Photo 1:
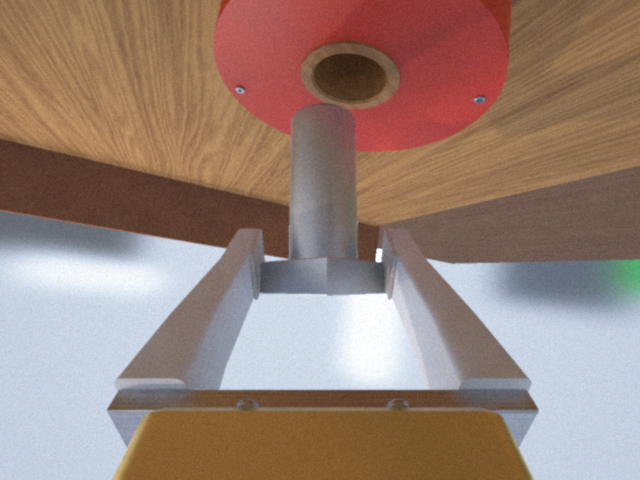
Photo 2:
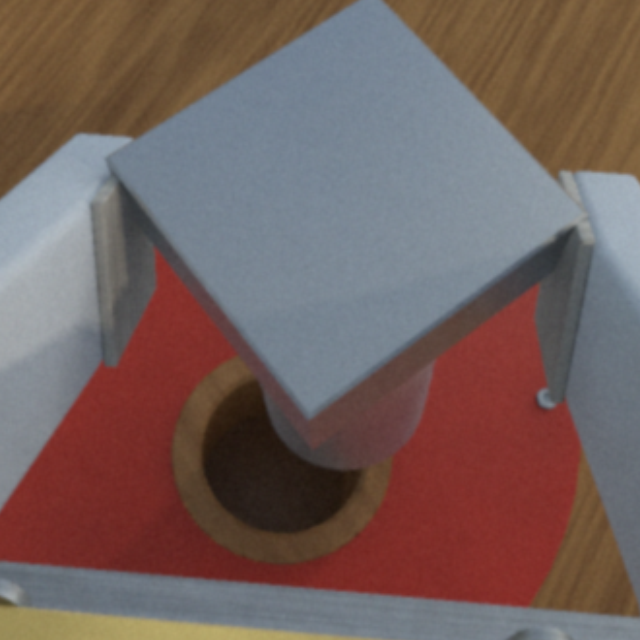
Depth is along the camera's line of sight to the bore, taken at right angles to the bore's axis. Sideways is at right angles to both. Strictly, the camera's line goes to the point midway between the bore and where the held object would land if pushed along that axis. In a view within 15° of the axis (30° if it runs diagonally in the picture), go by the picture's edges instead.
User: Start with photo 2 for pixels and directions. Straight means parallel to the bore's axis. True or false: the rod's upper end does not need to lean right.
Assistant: false
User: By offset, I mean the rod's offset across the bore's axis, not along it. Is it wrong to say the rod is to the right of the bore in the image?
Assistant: No
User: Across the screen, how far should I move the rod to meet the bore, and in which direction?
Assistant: 7.6 mm to the left
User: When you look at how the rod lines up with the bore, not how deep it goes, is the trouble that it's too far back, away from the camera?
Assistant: Yes
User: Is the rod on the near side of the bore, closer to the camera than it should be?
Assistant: No
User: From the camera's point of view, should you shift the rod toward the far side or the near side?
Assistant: The near side
